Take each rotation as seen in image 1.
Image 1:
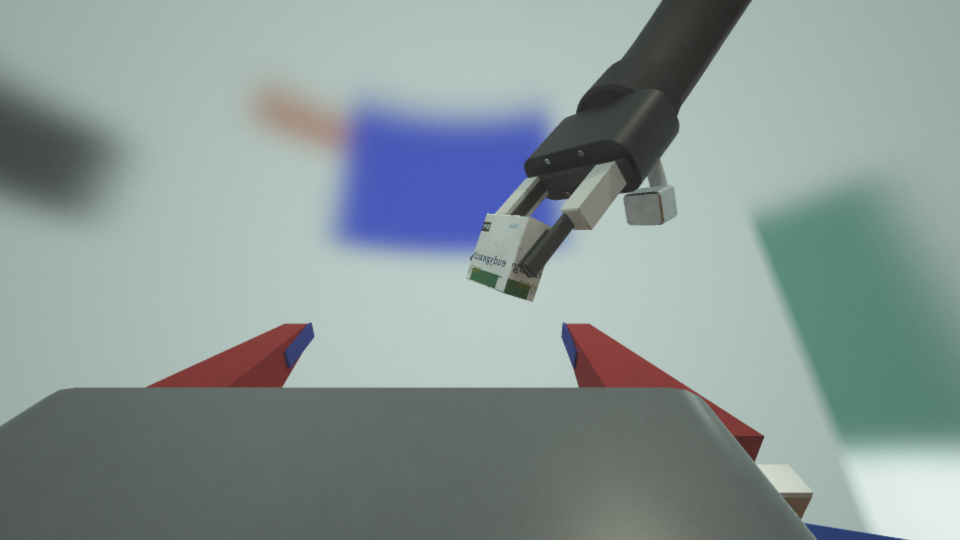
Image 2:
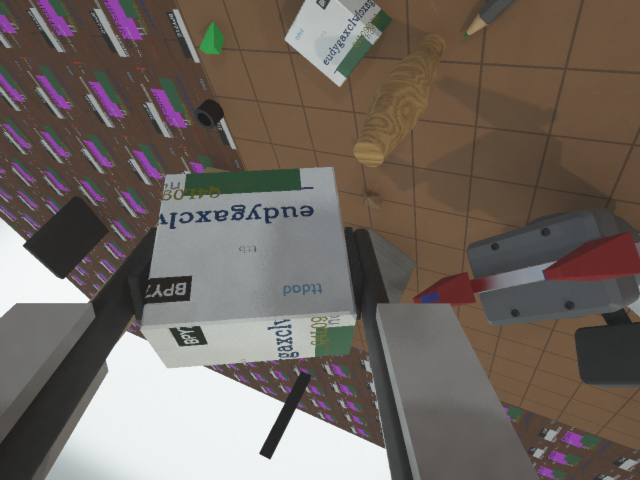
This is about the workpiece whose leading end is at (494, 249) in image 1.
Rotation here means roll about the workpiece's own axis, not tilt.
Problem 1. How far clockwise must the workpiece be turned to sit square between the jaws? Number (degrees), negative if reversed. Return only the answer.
-5

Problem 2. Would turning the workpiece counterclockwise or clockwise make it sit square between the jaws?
counterclockwise
